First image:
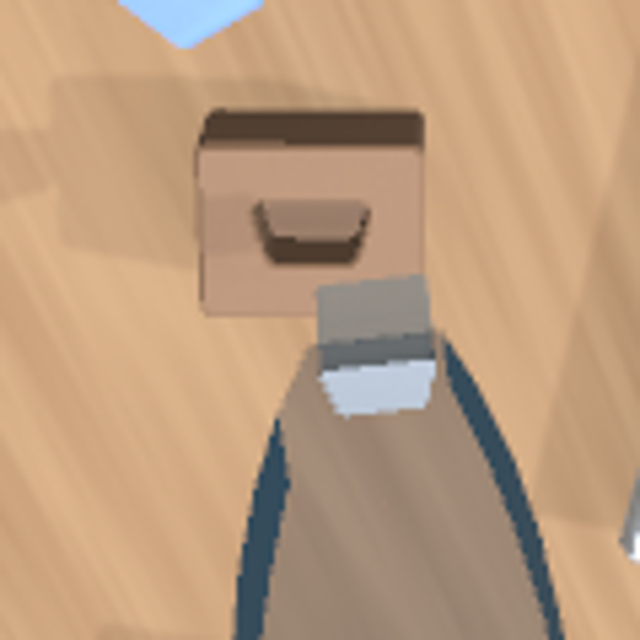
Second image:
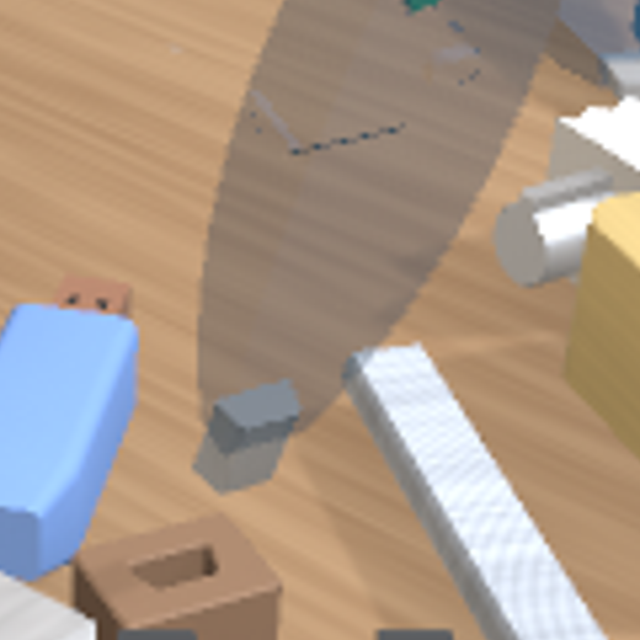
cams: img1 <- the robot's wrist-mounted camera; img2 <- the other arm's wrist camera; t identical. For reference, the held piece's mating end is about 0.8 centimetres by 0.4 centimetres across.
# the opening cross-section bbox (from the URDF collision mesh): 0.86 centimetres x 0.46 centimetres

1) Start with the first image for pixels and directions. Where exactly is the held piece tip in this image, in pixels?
(373, 301)
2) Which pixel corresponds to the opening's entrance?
(310, 234)
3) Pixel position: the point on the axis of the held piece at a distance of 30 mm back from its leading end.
(394, 584)
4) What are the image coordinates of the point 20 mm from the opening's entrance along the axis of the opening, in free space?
(298, 317)
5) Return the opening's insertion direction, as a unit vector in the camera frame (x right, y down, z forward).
[0.00, -0.53, 0.85]
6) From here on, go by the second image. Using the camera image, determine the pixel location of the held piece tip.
(235, 472)
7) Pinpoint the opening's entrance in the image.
(176, 566)
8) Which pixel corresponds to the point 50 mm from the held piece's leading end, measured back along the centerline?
(399, 67)
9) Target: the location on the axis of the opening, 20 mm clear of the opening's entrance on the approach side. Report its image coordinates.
(183, 393)
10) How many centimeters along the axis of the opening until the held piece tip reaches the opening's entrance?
1.1 cm
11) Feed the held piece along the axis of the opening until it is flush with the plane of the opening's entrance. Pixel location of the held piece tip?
(230, 563)
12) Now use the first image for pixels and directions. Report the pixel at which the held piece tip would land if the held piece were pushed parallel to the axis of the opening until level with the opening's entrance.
(376, 257)
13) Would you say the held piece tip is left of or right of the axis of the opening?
right
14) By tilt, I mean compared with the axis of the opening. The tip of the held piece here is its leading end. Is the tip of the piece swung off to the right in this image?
No.
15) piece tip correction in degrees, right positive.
6
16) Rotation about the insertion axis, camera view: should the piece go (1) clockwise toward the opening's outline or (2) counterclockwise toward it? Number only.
1
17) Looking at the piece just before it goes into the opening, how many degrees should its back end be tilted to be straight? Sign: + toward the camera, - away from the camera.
+18°
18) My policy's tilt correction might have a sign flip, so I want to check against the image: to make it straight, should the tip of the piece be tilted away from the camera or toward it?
The tip should be tilted away from the camera.
